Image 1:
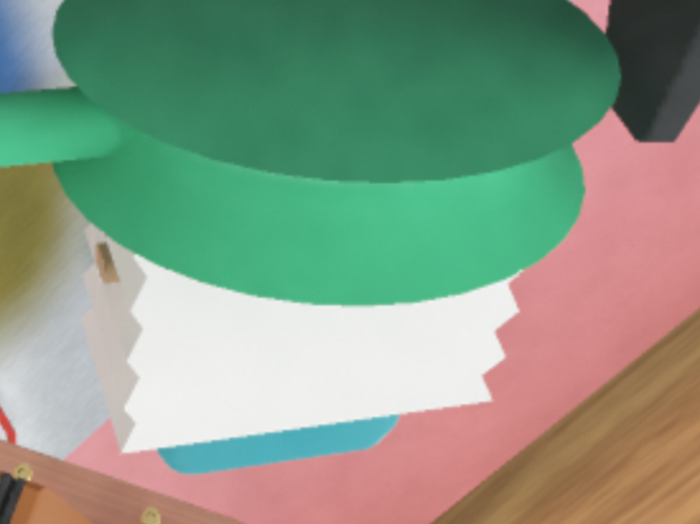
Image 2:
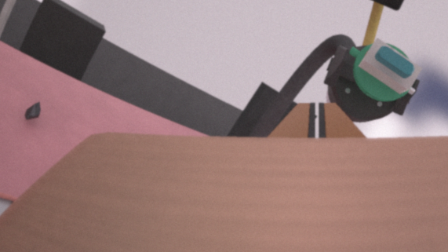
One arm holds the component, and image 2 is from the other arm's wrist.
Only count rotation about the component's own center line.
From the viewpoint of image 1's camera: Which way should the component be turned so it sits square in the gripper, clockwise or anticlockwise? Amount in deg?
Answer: 12 deg clockwise

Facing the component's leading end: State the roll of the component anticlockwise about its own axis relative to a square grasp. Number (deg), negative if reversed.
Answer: -12

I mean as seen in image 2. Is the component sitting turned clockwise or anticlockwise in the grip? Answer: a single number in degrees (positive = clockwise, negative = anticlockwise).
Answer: +12
